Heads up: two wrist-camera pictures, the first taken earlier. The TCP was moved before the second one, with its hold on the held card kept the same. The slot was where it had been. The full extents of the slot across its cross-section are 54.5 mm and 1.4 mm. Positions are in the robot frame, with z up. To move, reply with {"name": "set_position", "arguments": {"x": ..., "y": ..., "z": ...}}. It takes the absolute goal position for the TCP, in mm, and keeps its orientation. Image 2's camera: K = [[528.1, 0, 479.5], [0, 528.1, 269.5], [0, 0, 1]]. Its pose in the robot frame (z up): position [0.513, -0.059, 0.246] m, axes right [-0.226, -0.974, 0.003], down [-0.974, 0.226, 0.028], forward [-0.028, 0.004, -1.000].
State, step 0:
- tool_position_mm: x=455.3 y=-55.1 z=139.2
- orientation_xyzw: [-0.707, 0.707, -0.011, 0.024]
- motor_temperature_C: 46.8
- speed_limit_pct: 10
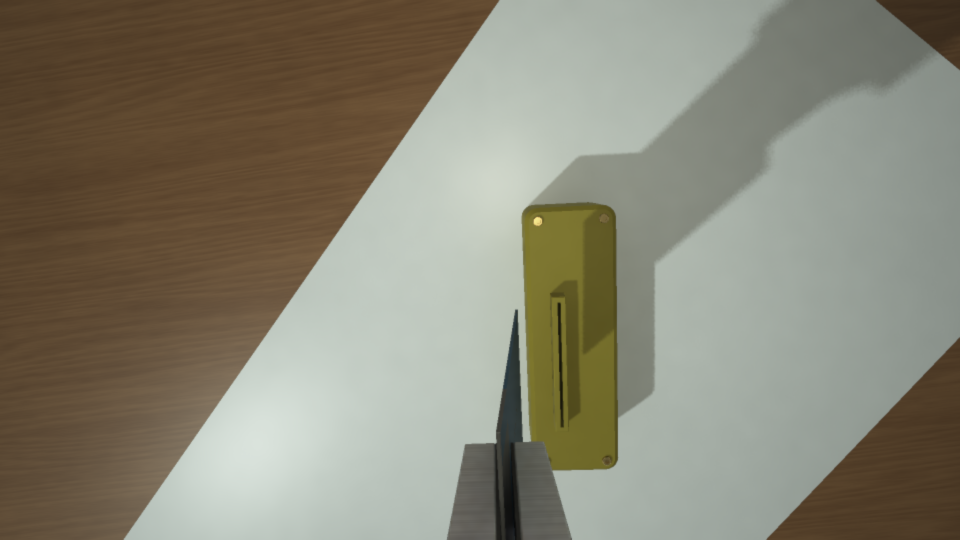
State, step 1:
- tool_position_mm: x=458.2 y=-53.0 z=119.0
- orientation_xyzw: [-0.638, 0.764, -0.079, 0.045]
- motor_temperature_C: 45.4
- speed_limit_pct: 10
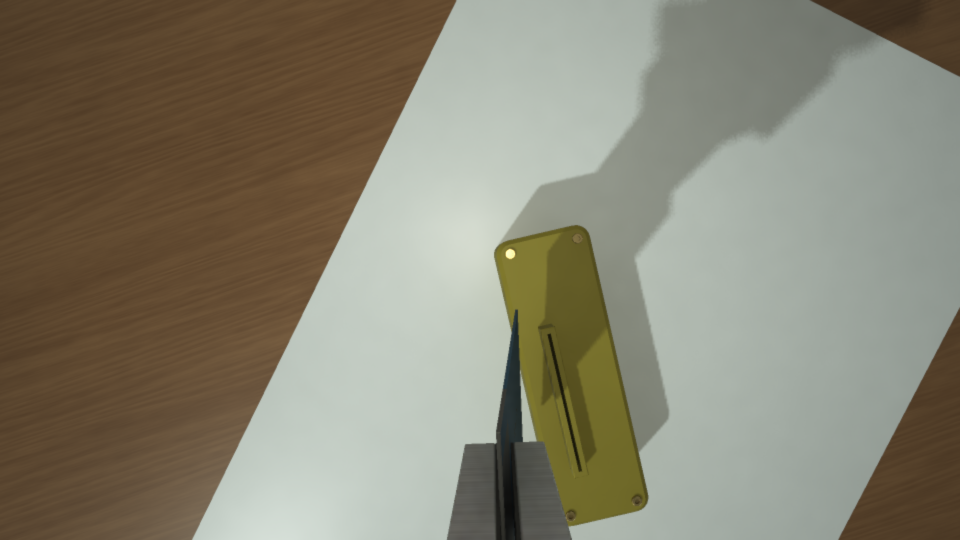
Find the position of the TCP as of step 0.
x=455.3 y=-55.1 z=139.2
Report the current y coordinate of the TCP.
-53.0
